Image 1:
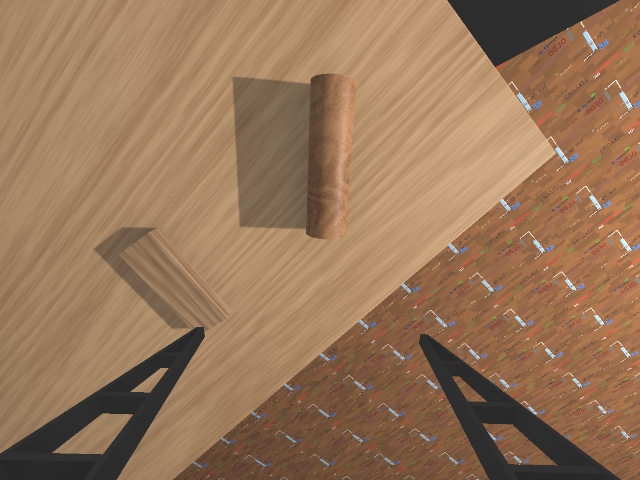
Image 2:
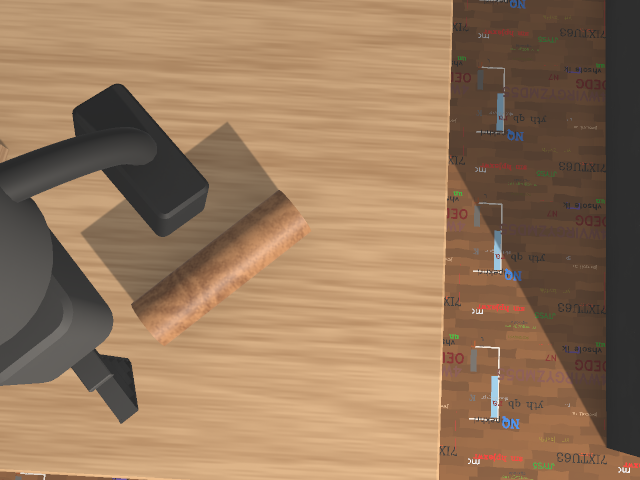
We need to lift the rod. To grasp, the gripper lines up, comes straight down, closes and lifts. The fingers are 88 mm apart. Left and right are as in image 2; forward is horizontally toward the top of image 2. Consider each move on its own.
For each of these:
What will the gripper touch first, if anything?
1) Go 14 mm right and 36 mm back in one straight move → Nothing
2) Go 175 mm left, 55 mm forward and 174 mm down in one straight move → The bar
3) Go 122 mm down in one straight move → Nothing
